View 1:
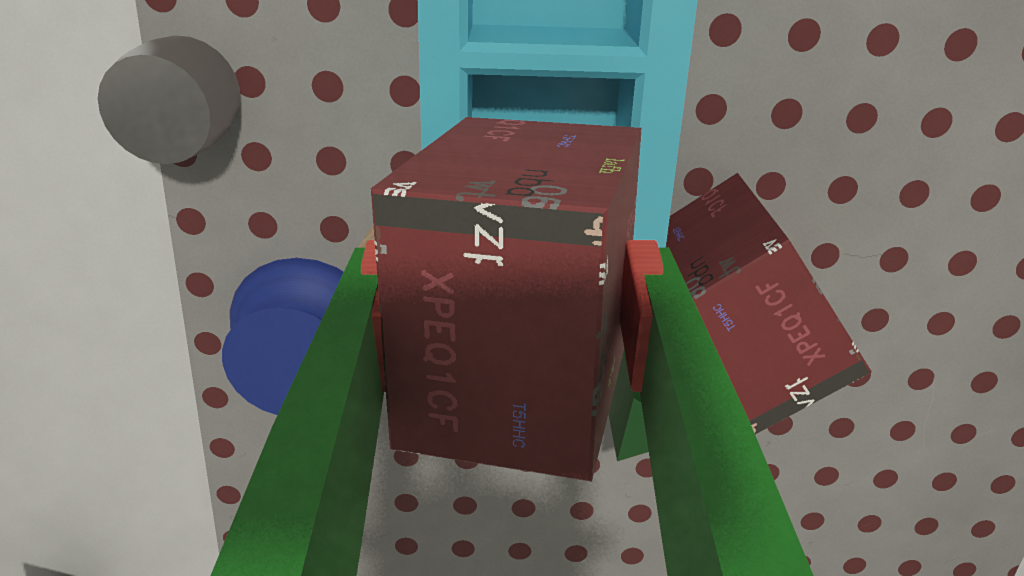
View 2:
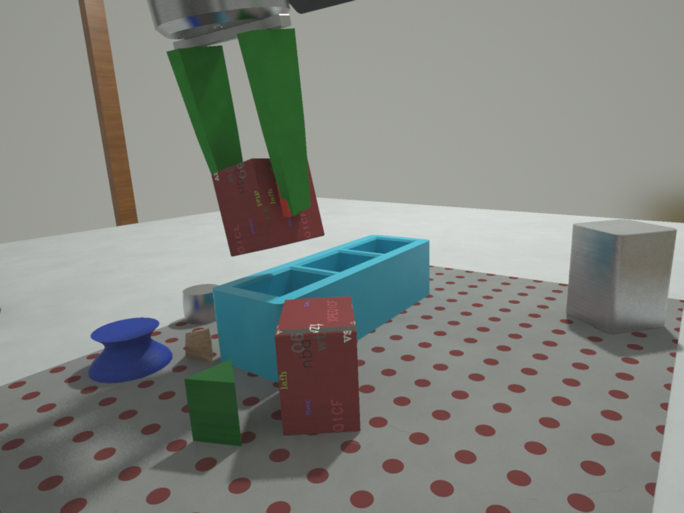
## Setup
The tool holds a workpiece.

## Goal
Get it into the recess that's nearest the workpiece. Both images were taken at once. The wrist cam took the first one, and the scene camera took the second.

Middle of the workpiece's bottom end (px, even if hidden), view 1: (549, 232)
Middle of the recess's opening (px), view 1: (546, 184)
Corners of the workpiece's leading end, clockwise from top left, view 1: (469, 119), (638, 129), (623, 338), (473, 320)
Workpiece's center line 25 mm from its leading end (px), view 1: (525, 273)
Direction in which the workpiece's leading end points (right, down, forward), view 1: [0.24, -0.41, 0.88]
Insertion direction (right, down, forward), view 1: [0.00, -0.46, 0.89]
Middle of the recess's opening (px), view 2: (285, 279)
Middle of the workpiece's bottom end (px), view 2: (279, 246)
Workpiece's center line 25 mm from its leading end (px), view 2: (271, 210)
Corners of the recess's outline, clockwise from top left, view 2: (235, 286), (290, 267), (332, 274), (279, 295)
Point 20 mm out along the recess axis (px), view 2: (283, 252)
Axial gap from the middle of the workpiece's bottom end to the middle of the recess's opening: 25 mm
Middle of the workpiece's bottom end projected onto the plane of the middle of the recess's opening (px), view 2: (282, 281)
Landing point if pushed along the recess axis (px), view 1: (545, 195)
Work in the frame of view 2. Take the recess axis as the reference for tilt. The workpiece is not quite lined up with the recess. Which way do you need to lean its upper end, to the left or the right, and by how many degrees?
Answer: To the right, 9°
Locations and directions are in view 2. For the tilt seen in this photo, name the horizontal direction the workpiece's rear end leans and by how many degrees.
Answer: Left, 9°
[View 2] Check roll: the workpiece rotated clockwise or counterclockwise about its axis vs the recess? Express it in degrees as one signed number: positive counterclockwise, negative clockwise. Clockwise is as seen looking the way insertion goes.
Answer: 2
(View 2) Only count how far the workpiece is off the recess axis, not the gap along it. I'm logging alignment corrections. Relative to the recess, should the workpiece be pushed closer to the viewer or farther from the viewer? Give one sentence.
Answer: It should be pushed farther from the viewer.
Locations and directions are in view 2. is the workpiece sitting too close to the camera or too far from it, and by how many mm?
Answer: too close to the camera, 2 mm
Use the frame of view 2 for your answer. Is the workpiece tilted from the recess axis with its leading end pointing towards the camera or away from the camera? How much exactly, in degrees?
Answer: 11° towards
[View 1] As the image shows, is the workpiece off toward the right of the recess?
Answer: No
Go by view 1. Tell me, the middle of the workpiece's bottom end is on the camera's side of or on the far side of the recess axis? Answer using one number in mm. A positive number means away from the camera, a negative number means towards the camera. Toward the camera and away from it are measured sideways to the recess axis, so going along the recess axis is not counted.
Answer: 3
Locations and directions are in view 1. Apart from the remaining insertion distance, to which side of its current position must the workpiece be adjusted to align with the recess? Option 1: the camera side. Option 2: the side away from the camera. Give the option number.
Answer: 1
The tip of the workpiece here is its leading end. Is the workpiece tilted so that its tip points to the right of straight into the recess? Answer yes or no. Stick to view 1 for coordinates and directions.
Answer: yes
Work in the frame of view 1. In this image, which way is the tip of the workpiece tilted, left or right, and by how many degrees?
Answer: Right, 14 degrees
